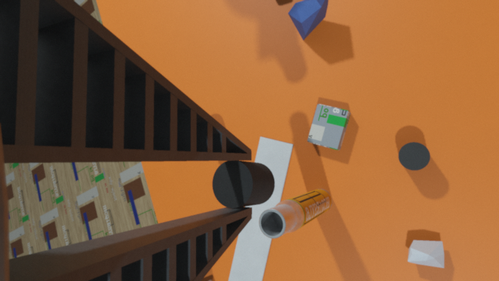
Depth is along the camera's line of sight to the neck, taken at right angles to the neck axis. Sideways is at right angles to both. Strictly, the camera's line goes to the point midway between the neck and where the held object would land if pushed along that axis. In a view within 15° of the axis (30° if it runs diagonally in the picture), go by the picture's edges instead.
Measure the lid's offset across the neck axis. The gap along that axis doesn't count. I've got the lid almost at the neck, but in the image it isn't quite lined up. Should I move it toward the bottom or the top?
bottom

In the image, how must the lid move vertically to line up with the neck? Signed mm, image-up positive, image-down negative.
-20 mm

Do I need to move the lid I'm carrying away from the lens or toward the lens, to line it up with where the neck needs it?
I need to move it away from the lens.

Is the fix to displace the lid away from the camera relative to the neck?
Yes

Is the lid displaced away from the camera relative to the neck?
No

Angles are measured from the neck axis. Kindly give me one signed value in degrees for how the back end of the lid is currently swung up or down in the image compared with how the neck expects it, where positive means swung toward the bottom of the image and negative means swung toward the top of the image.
-4°

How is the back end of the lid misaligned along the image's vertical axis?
Tilted up
